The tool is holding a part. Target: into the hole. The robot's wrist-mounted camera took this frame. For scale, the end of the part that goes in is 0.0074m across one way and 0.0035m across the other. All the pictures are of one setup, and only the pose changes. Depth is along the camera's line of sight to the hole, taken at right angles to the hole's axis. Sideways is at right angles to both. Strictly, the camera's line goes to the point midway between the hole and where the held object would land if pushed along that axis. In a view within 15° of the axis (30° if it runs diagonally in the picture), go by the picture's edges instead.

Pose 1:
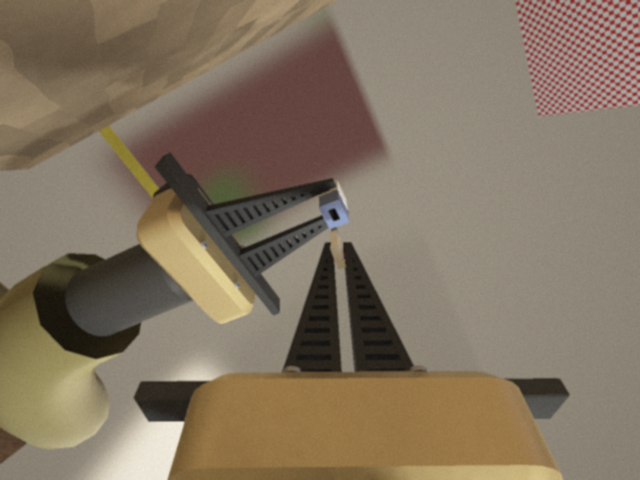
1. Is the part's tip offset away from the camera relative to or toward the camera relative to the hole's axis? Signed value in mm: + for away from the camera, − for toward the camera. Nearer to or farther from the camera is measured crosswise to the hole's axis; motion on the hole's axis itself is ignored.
3
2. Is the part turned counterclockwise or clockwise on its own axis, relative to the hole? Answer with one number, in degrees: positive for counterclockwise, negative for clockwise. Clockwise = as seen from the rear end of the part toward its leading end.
-4
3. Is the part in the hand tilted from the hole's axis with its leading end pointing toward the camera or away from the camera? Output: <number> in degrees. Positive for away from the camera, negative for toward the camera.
17
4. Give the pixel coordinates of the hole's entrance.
(334, 214)
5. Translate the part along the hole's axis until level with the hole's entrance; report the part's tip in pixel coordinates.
(334, 219)

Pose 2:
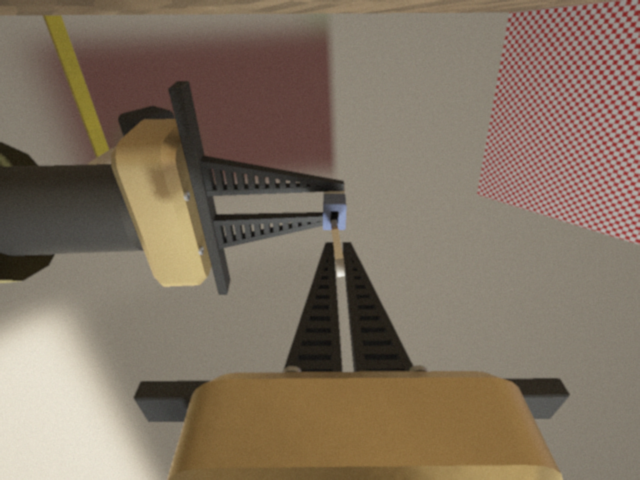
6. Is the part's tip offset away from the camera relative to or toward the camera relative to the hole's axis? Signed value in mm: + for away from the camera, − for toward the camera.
2
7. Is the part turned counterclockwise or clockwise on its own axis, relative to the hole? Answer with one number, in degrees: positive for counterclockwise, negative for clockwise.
8
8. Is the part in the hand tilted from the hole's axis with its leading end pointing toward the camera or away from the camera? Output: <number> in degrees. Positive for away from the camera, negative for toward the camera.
0
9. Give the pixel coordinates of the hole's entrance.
(334, 217)
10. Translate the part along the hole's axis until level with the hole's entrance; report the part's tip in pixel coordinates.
(334, 220)

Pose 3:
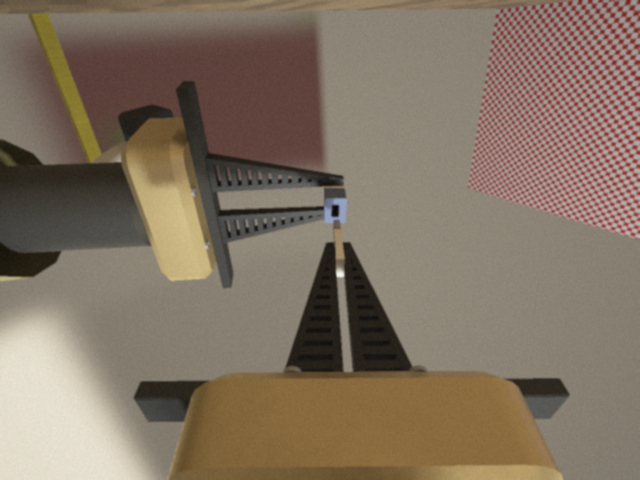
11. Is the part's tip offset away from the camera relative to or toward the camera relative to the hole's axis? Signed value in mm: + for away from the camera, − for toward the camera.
0
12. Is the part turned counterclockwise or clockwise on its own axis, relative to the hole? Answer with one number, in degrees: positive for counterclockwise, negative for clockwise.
0
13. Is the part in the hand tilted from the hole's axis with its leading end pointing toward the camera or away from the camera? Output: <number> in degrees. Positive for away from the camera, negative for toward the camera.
0
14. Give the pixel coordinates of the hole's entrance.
(335, 211)
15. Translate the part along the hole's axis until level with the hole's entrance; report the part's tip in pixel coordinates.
(335, 211)

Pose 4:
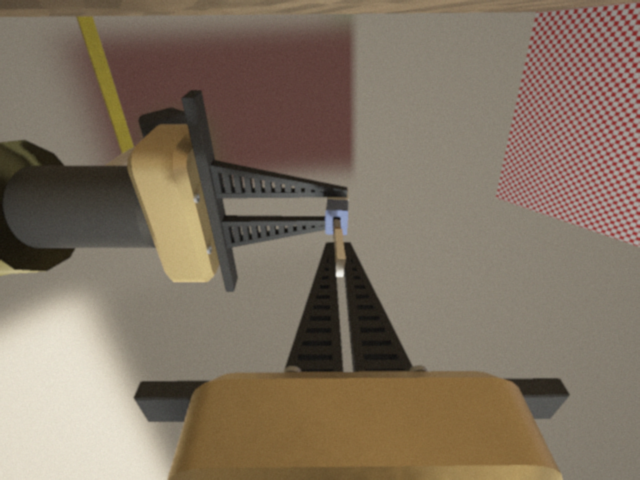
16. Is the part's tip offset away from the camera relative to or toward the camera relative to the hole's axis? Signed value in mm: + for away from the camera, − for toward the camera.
-4
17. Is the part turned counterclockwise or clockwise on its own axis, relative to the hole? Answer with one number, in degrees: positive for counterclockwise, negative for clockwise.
-5
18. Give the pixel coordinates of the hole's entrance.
(336, 222)
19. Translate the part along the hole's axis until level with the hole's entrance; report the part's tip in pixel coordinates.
(337, 216)

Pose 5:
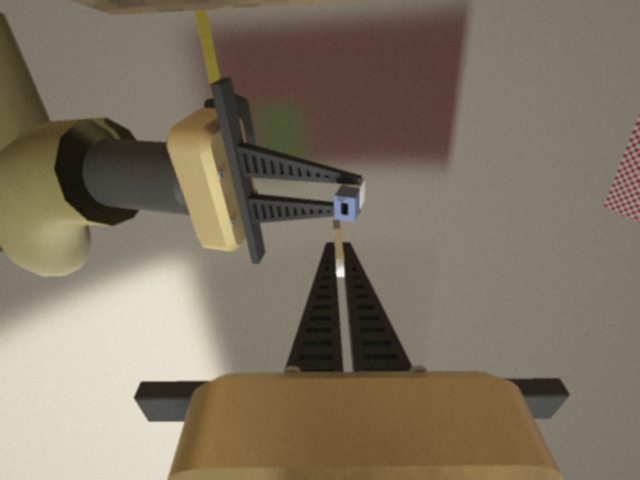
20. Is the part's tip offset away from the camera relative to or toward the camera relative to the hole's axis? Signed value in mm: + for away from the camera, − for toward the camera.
-2
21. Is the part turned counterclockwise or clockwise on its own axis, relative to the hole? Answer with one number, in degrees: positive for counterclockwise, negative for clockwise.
-1
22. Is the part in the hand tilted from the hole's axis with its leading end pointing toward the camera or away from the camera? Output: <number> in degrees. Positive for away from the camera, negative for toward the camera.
9
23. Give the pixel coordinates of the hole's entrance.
(344, 209)
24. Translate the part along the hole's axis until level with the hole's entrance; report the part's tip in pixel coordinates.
(346, 206)

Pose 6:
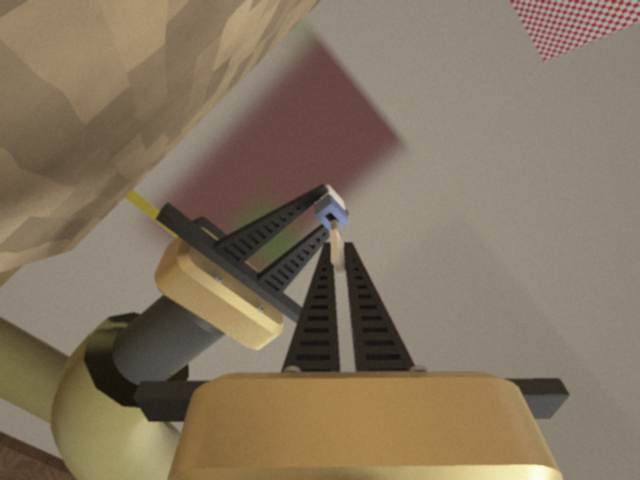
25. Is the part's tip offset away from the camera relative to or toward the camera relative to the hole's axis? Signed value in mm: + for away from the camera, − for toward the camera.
-3
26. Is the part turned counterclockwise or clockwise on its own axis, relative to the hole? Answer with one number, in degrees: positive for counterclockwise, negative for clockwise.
-15
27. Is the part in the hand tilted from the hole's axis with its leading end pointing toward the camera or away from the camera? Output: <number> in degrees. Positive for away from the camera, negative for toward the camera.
-2
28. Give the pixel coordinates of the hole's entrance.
(331, 218)
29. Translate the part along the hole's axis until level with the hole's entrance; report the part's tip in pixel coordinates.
(333, 213)
